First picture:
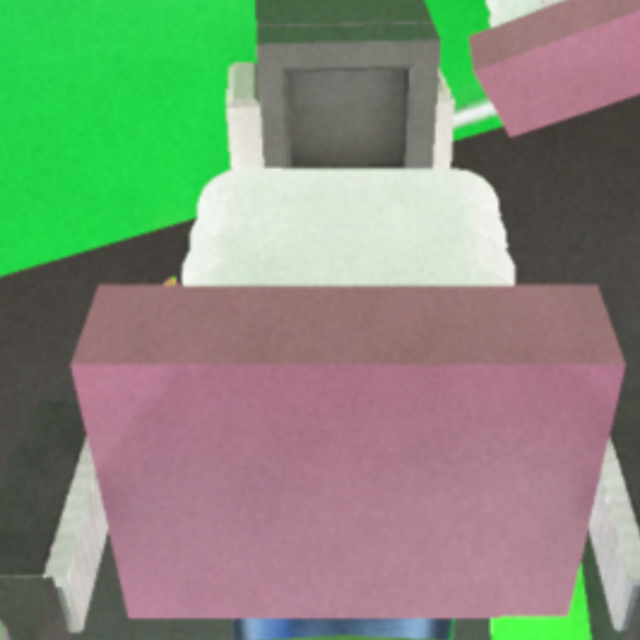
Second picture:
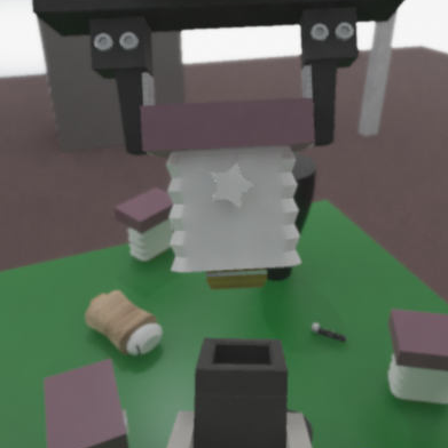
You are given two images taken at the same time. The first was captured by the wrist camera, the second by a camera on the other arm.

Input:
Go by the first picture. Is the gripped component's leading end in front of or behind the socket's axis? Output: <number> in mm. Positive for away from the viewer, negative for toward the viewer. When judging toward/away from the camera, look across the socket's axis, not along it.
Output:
3.5
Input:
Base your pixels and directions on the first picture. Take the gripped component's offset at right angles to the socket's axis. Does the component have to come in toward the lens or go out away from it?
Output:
in
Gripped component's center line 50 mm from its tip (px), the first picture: [348, 458]
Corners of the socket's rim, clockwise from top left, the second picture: [215, 342], [268, 343], [271, 363], [211, 362]
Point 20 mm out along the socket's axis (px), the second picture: [243, 293]
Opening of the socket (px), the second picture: [242, 352]
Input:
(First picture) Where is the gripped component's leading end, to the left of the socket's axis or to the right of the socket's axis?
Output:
Left
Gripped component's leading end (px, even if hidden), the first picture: [348, 226]
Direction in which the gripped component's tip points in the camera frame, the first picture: [-0.01, -0.64, 0.76]
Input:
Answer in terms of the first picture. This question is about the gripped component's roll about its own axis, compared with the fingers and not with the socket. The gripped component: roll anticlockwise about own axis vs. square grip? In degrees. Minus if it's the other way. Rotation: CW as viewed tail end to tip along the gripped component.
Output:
0
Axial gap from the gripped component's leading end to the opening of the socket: 24.4 mm
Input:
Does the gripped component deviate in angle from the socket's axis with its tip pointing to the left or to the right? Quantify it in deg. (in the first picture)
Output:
Right, 4 deg
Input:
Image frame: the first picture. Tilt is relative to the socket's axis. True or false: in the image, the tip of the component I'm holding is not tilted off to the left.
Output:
True
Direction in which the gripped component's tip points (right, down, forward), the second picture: [0.05, 1.00, -0.01]
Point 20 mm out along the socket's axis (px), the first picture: [359, 188]
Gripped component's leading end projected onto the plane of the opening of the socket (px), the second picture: [236, 356]
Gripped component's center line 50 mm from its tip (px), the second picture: [230, 132]
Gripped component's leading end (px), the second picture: [237, 283]
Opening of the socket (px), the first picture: [349, 130]
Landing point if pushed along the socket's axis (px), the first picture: [337, 153]
